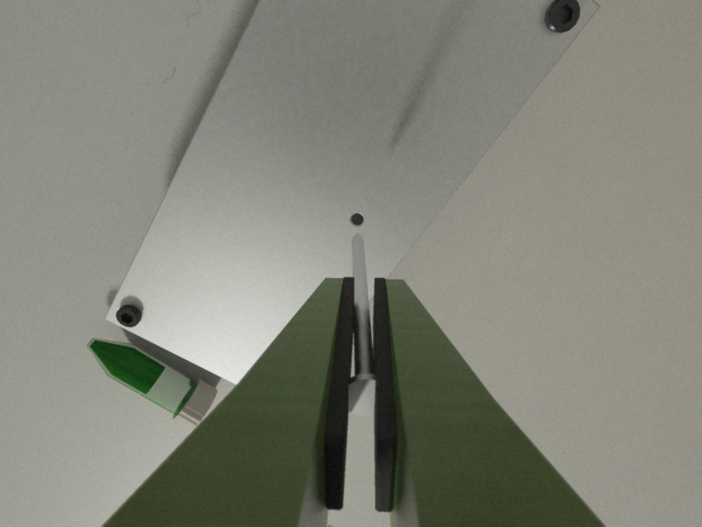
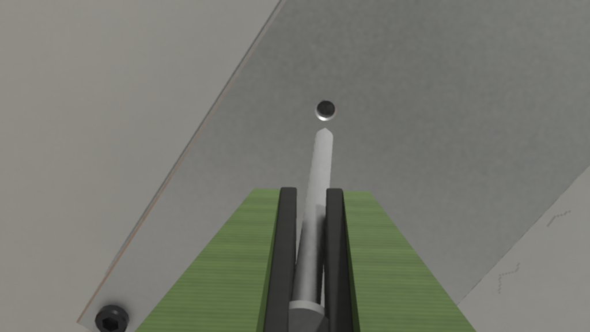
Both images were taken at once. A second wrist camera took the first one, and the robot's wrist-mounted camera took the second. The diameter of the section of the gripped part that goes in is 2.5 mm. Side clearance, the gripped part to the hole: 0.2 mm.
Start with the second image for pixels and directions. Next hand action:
It's lined up and straight, so push it straight in.
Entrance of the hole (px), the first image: (357, 219)
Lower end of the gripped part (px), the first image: (357, 233)
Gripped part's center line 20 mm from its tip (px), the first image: (359, 276)
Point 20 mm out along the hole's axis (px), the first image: (356, 253)
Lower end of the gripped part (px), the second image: (325, 129)
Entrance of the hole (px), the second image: (325, 109)
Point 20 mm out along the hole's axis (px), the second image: (324, 157)
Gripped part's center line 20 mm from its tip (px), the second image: (319, 182)
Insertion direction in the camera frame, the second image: [0.06, -0.39, 0.92]
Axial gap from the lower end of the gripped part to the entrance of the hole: 9 mm
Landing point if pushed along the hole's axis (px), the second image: (325, 109)
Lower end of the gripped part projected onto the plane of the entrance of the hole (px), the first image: (357, 219)

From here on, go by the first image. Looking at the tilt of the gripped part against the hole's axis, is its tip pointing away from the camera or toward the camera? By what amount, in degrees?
1.2° toward

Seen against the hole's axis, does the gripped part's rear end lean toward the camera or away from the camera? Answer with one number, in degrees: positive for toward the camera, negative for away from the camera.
-1.2
